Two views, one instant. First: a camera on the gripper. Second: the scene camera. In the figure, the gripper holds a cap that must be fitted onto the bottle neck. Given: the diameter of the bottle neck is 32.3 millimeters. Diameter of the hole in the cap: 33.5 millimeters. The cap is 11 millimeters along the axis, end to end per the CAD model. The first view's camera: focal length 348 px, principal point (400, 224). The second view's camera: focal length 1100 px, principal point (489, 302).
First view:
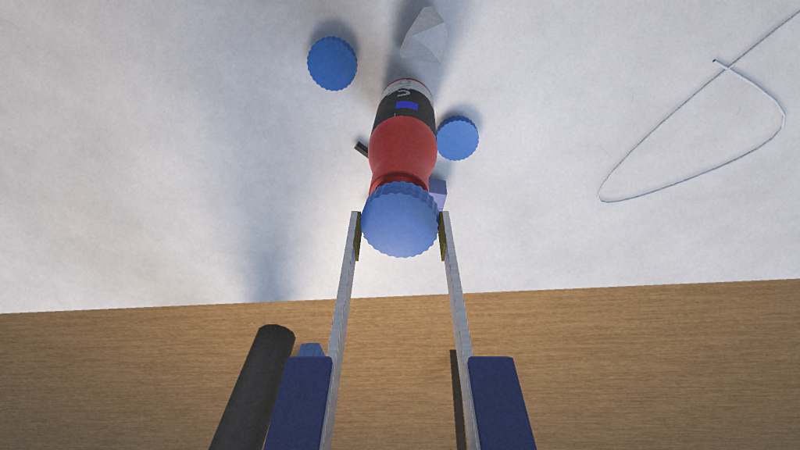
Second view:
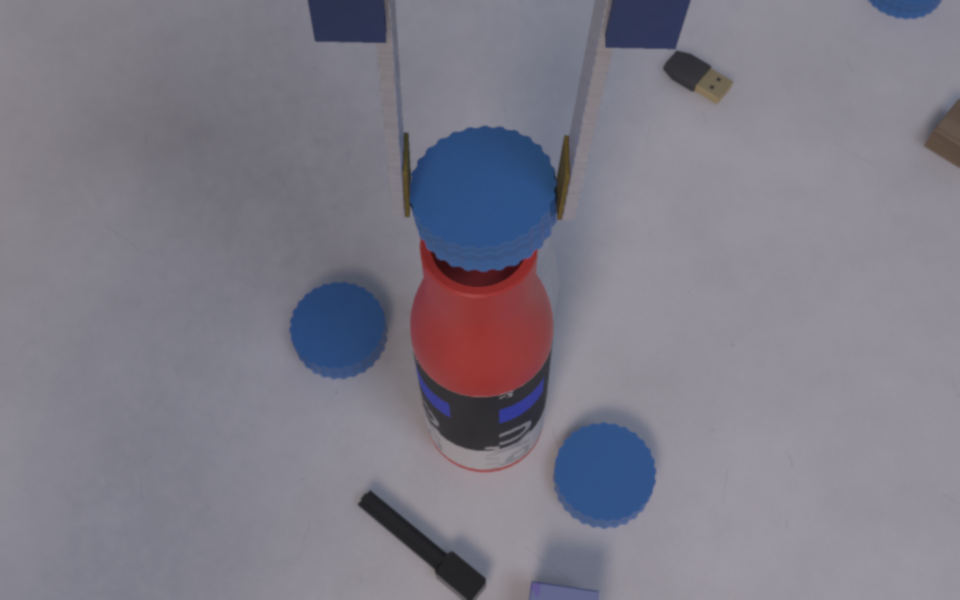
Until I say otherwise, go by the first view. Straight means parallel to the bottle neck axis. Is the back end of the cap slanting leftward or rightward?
It slants leftward.

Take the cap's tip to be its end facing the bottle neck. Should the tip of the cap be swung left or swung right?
It should be swung left.

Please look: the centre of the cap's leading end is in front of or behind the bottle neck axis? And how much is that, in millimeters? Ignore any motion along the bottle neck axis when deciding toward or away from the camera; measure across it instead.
In front, 1 mm

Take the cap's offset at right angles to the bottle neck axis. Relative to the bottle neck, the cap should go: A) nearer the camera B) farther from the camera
B

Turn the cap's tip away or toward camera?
toward

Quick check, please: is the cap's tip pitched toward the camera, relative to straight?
No

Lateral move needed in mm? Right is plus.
-2 mm

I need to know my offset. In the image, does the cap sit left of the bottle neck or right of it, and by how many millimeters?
Right of it, 2 mm
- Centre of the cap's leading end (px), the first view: (401, 214)
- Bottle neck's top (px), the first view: (398, 197)
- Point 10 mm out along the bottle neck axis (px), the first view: (397, 208)
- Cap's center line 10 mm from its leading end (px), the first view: (399, 226)
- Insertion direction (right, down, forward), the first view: [0.05, -0.62, 0.78]
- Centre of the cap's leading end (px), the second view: (486, 209)
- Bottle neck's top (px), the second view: (478, 243)
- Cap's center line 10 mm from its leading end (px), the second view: (482, 187)
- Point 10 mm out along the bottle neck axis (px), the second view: (478, 225)
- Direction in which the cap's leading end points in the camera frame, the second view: [0.09, 0.49, 0.87]
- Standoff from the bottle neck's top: 16 mm
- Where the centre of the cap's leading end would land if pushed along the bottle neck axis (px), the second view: (486, 240)
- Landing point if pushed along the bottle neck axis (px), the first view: (402, 196)

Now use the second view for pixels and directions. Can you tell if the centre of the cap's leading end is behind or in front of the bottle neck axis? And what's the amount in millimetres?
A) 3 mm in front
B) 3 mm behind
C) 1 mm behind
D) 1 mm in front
C

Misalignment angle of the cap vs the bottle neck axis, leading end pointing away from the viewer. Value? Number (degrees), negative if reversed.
-4

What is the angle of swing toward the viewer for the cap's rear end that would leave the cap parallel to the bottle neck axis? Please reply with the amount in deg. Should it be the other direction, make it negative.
4

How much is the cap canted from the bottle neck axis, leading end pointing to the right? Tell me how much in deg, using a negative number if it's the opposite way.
5
